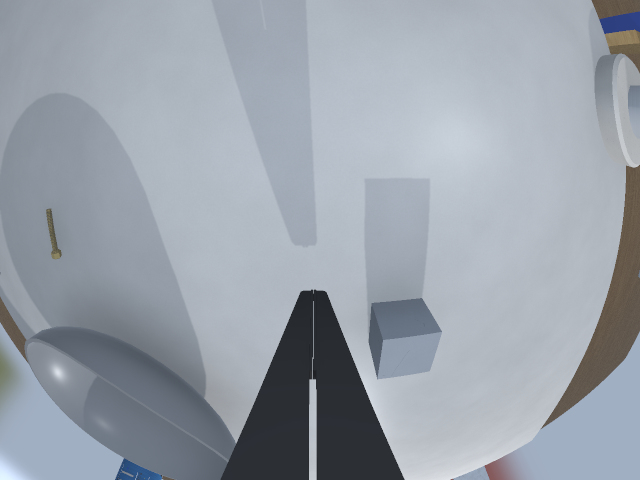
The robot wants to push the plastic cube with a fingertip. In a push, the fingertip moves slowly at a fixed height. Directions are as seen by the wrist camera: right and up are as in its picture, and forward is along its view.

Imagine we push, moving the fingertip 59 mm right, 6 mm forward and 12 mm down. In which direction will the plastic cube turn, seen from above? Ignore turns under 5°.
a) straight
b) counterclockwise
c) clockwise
c
